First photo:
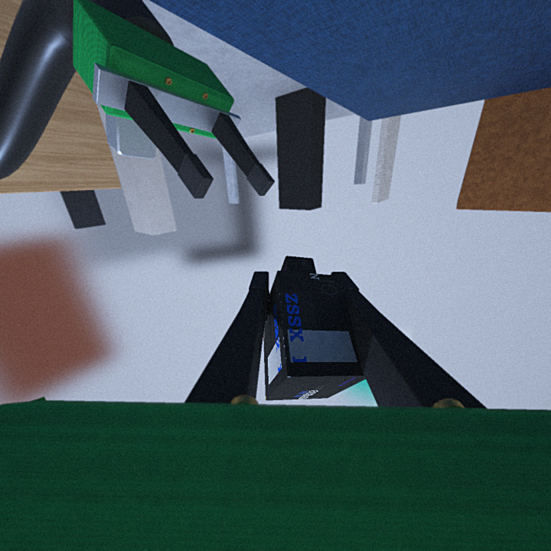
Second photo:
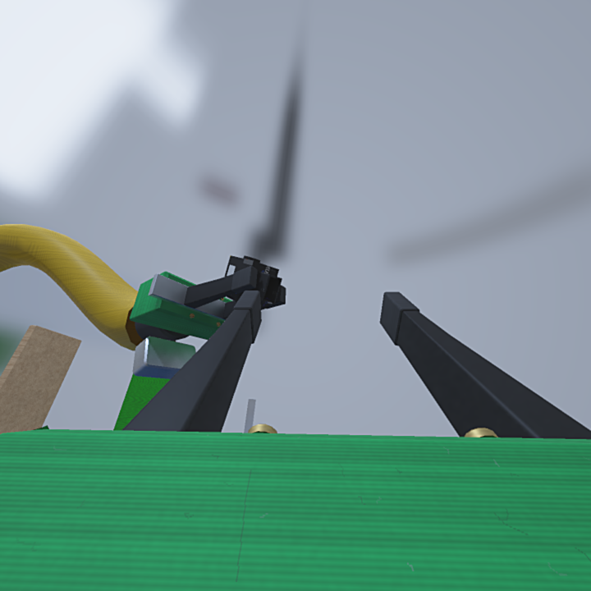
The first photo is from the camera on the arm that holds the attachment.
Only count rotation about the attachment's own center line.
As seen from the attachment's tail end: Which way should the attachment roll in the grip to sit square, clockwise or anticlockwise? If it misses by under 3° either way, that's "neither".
anticlockwise

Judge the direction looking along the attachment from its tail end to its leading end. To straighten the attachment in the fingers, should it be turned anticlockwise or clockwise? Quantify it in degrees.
anticlockwise, 12.6°

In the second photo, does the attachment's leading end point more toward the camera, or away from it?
toward

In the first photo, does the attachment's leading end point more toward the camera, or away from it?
away

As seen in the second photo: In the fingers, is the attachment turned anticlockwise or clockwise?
anticlockwise

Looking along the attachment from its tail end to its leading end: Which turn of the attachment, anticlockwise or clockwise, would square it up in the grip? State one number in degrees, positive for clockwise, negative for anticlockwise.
-12.6
